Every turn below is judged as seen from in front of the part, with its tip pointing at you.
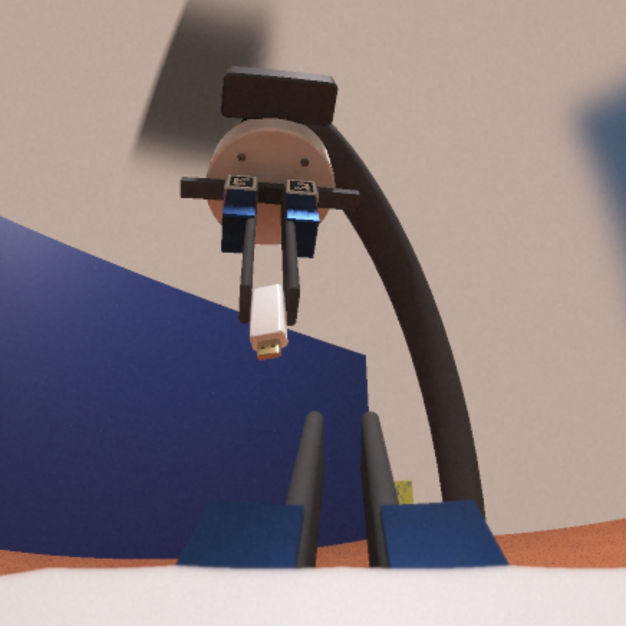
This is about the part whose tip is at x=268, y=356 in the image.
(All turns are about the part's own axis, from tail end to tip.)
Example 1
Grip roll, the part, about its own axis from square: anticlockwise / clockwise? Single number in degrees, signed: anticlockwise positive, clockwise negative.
18
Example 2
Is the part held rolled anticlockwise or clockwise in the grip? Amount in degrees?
anticlockwise, 18°
